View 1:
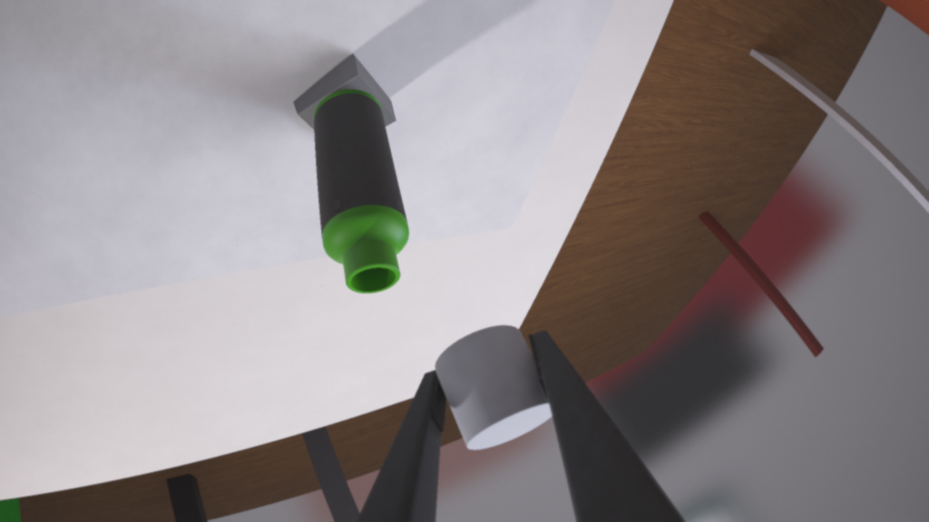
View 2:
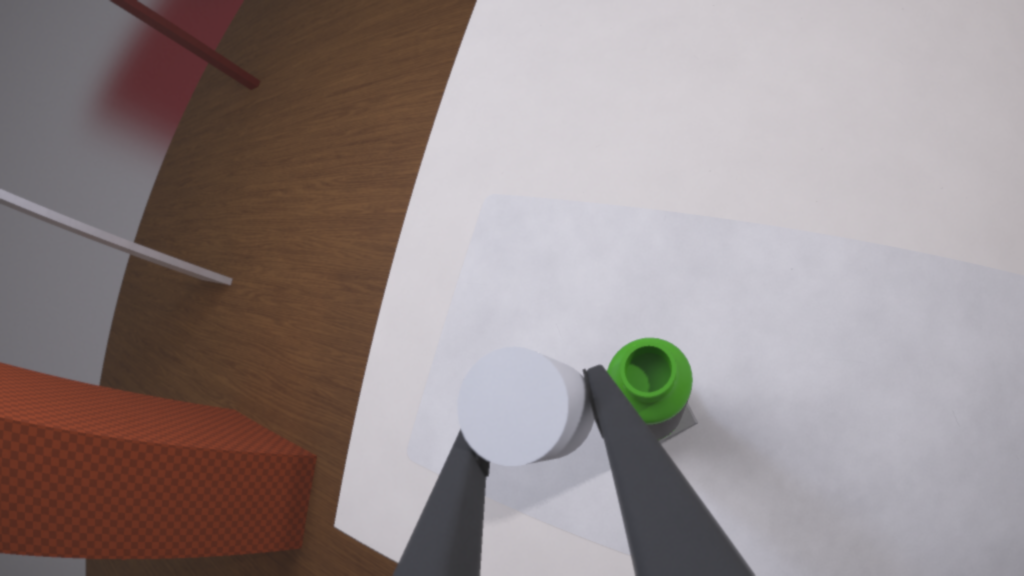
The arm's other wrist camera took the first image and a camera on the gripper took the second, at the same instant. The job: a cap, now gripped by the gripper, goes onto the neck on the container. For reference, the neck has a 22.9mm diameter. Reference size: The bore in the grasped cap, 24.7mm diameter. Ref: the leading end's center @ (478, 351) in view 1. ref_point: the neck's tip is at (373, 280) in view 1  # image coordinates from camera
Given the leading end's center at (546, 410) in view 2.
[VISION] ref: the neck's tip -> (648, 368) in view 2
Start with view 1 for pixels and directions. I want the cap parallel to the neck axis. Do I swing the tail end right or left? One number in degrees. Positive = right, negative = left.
-7
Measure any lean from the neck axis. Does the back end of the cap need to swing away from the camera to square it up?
Yes
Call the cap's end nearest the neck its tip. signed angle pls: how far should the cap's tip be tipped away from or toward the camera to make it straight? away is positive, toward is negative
-6°
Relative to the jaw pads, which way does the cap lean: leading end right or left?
Left
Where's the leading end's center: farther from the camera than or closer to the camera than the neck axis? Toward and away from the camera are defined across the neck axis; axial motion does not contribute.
Closer
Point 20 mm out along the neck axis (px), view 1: (381, 324)
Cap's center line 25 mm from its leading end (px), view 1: (510, 420)
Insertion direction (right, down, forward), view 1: [-0.26, -0.83, 0.49]
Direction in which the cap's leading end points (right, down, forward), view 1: [-0.37, -0.74, 0.57]
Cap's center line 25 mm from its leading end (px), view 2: (514, 406)
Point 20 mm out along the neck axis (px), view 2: (647, 355)
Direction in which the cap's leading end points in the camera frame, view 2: [0.39, 0.25, 0.88]
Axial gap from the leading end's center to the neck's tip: 47 mm
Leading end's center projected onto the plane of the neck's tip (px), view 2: (572, 428)
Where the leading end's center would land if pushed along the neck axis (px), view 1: (443, 233)
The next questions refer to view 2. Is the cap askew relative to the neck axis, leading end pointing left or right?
Right
